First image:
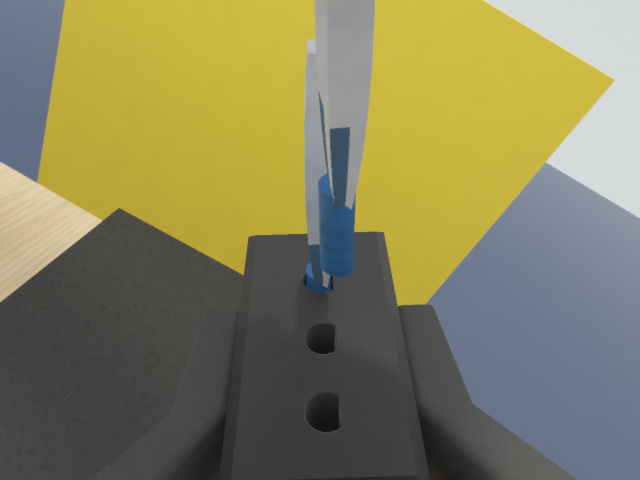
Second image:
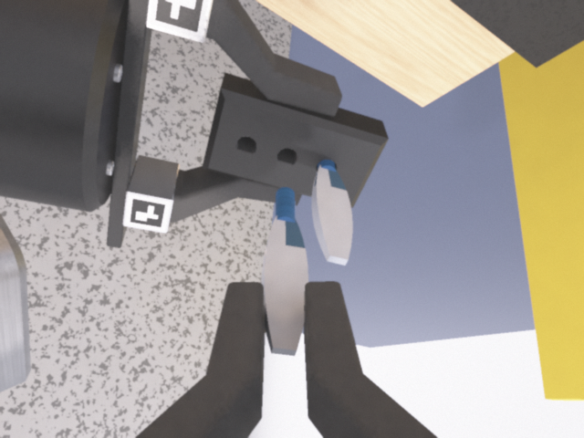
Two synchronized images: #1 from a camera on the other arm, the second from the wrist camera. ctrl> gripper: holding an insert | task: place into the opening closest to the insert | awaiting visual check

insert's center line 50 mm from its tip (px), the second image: (284, 313)
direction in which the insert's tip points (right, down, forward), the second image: [0.00, -0.64, 0.77]
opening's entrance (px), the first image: (323, 337)
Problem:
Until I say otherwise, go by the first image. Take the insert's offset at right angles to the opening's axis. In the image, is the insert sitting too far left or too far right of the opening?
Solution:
Right
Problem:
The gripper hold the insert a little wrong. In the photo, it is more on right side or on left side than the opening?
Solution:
Right side
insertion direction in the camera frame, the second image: [0.00, -0.64, 0.77]
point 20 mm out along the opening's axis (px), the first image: (321, 260)
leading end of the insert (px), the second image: (285, 194)
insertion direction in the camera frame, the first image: [0.02, 0.74, 0.67]
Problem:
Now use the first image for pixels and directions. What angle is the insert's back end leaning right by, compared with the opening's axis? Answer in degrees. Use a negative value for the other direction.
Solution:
0
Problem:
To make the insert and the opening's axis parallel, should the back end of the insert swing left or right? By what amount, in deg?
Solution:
0°
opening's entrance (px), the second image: (287, 157)
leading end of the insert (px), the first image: (339, 264)
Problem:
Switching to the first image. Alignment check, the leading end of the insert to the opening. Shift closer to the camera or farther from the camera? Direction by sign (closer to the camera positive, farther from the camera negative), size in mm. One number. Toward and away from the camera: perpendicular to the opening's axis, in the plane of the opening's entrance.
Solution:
0.4
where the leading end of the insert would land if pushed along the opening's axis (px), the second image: (285, 164)
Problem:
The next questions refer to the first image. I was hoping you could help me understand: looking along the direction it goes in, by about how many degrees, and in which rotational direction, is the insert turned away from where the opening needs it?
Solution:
5° counterclockwise
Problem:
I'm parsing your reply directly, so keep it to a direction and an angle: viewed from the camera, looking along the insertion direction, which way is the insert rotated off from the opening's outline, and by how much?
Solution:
counterclockwise 5°
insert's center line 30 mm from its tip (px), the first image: (341, 86)
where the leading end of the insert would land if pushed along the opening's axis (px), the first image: (338, 335)
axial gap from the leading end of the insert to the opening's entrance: 18.7 mm
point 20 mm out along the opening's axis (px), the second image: (287, 189)
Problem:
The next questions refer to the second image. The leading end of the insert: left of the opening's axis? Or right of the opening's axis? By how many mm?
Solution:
left, 0.6 mm
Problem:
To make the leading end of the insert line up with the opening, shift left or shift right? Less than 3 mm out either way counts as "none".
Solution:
none
